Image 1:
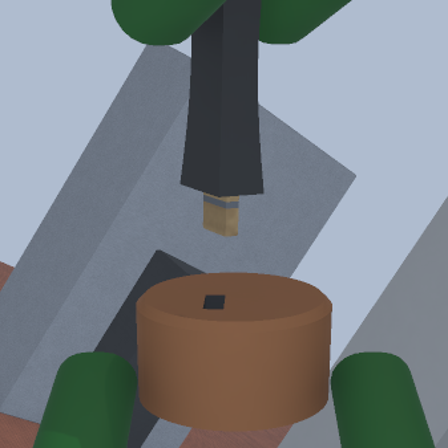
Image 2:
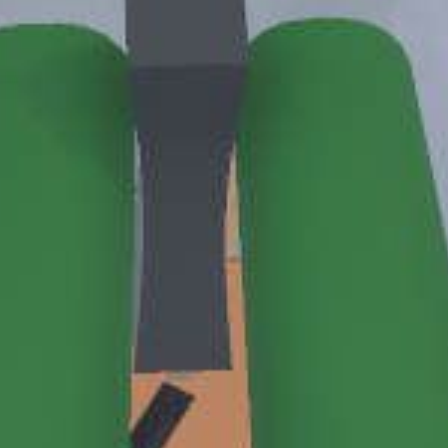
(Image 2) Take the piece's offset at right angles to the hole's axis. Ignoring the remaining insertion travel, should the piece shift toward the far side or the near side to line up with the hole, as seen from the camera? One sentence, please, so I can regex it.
It should shift toward the near side.
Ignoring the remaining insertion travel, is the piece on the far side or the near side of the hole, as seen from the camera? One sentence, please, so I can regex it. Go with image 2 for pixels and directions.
It is on the far side.
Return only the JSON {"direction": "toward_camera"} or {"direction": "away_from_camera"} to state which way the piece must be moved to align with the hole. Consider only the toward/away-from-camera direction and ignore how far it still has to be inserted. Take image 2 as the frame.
{"direction": "toward_camera"}
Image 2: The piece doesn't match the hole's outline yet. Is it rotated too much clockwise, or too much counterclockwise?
It's rotated too much counterclockwise.
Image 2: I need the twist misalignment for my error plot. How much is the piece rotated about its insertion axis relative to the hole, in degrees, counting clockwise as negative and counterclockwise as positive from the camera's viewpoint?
32°
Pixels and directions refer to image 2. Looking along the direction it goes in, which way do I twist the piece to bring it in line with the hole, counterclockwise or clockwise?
Twist it 32° clockwise.
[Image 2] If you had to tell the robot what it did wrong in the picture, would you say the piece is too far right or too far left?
I'd say it's too far right.
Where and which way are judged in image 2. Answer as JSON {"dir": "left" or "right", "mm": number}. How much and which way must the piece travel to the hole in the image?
{"dir": "left", "mm": 2.0}
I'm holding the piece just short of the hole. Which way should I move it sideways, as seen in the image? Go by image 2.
Left.
